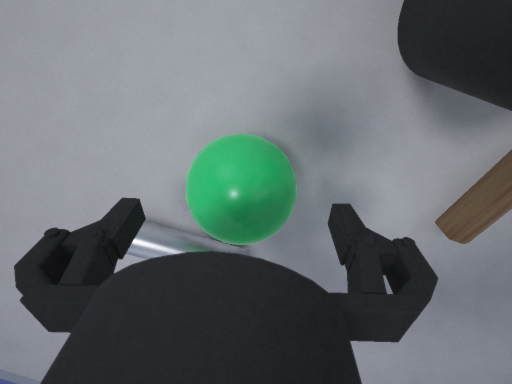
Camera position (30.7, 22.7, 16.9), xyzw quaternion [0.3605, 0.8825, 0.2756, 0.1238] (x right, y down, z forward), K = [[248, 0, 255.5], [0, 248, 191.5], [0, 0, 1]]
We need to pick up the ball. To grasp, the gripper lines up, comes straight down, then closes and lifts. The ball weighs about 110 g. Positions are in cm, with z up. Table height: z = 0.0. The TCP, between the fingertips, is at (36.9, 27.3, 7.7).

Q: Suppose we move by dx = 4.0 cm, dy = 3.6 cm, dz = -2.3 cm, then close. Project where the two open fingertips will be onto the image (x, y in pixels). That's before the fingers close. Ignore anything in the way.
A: (173, 249) and (304, 252)

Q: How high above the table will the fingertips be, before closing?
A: 5.4 cm

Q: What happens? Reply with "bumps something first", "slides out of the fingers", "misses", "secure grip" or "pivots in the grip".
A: misses
